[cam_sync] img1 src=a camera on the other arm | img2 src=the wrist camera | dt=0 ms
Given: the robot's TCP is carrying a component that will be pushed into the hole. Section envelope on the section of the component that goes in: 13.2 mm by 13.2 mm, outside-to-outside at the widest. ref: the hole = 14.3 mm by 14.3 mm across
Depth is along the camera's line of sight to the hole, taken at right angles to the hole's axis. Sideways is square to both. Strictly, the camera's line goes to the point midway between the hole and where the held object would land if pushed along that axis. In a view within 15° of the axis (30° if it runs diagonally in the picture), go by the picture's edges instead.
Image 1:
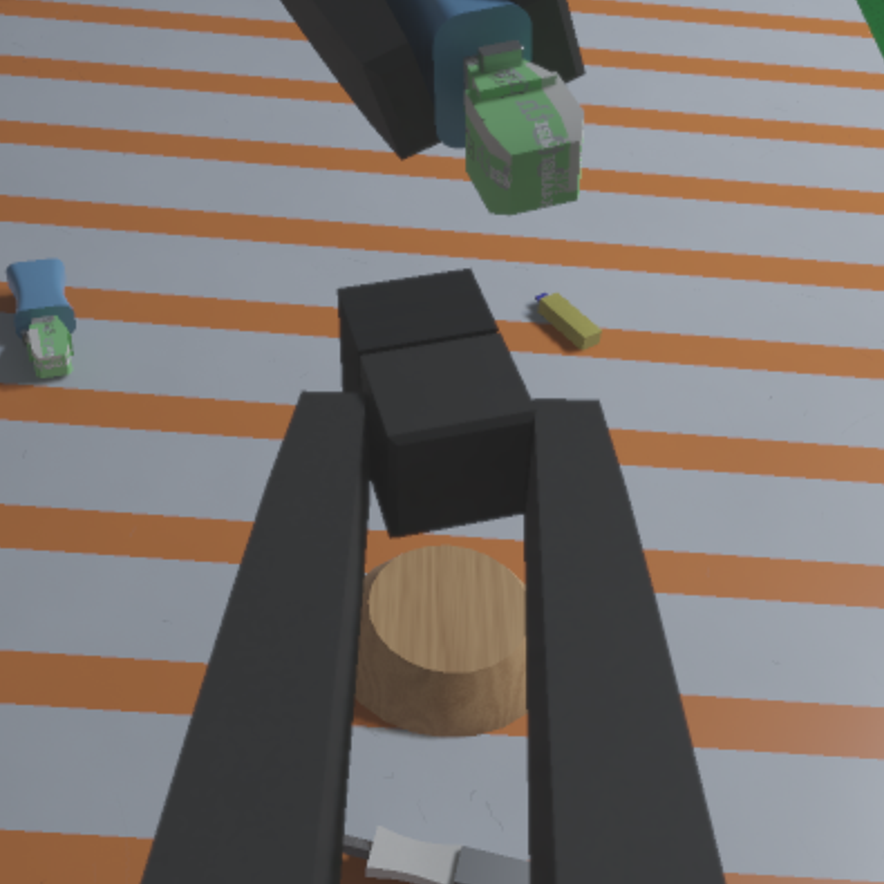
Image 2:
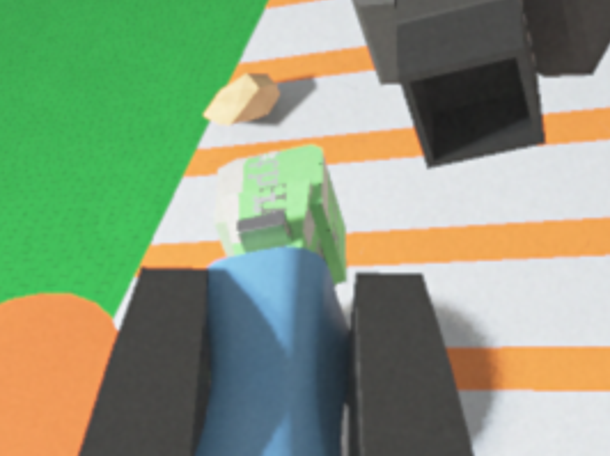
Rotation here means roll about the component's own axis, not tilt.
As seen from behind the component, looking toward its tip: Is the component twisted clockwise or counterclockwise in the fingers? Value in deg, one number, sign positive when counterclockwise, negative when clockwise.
16
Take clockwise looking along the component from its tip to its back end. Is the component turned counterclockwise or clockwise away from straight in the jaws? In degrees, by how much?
Clockwise, 16°
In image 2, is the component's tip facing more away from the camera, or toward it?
Away
